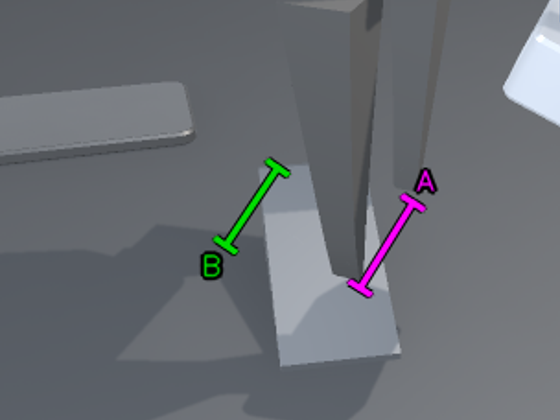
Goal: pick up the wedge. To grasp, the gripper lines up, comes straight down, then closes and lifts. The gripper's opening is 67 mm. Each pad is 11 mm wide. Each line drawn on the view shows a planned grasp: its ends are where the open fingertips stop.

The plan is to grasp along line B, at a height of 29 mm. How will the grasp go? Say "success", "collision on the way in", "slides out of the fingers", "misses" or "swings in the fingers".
slides out of the fingers
